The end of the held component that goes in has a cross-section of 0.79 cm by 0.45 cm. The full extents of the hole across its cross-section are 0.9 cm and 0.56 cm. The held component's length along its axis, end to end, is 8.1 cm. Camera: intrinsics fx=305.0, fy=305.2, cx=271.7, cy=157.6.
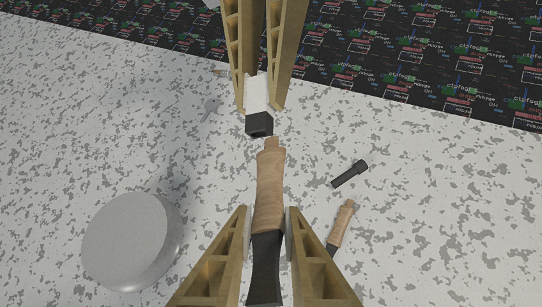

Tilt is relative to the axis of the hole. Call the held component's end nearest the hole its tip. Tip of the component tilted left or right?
Right
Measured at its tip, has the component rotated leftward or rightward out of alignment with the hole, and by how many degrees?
Rightward, 2°
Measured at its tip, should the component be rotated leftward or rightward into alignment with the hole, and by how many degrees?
Leftward, 2°
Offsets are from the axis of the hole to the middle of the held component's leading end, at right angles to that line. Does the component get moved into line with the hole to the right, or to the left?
left
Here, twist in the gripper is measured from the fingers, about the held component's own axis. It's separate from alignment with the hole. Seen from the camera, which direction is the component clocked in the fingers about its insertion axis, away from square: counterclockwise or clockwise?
counterclockwise
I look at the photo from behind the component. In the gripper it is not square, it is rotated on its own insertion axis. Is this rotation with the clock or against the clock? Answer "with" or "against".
against
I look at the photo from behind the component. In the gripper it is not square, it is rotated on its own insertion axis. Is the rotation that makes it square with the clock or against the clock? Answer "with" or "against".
with
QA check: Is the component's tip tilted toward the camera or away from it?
The tip is tilted 21° away from the camera.
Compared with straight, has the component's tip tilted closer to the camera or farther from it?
Farther from the camera.
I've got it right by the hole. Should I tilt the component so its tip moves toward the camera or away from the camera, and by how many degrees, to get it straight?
Tip toward the camera, 21°
